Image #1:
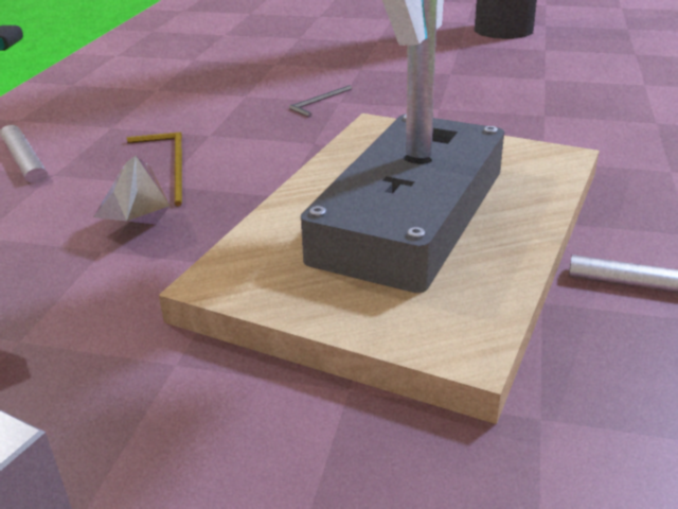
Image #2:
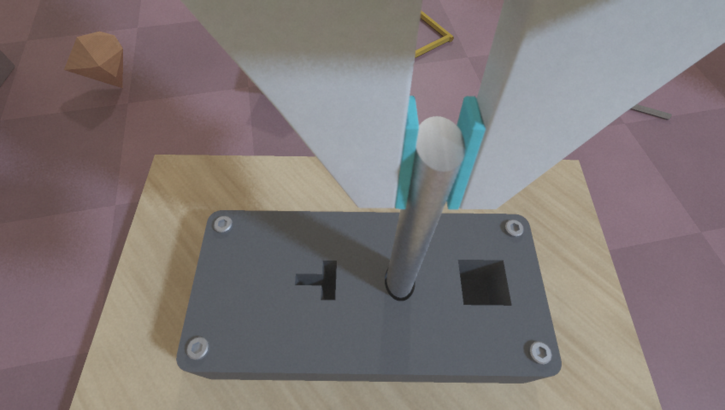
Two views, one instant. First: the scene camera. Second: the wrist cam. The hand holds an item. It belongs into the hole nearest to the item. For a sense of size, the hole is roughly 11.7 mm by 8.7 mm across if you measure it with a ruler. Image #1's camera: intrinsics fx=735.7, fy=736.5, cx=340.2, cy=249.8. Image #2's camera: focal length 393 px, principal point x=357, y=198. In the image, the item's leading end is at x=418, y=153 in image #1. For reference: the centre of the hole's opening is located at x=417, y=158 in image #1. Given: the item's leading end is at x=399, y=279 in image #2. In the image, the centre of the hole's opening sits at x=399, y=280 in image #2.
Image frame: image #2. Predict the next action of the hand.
Shift the item 0.5 mm away from the viewer. Then push it straight in.
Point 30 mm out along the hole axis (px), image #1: x=420, y=84
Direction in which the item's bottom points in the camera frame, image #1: [0.03, 0.84, 0.54]
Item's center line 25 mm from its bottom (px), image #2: x=410, y=242
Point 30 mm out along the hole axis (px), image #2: x=413, y=236
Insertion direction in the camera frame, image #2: [-0.01, 0.50, 0.86]
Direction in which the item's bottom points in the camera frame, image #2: [0.00, 0.51, 0.86]
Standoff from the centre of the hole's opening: 2.6 mm
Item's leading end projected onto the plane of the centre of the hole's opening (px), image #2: x=398, y=282
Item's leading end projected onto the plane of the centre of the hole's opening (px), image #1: x=418, y=159
